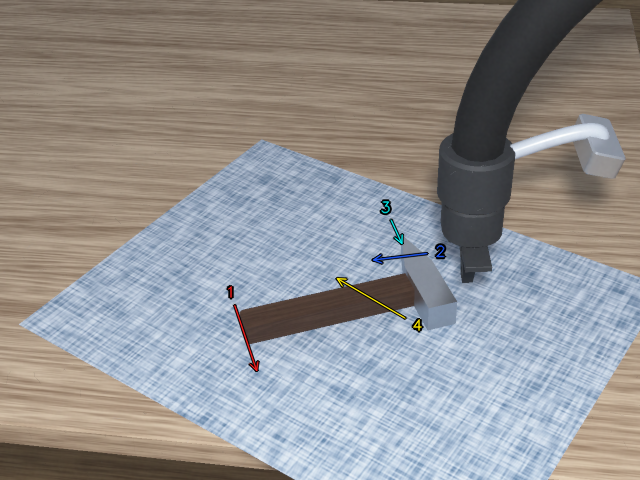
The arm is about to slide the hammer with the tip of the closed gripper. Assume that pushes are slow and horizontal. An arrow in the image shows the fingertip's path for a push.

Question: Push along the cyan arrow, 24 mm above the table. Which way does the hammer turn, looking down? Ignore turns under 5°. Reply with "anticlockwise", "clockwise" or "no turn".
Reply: no turn

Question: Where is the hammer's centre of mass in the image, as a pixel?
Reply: (416, 288)
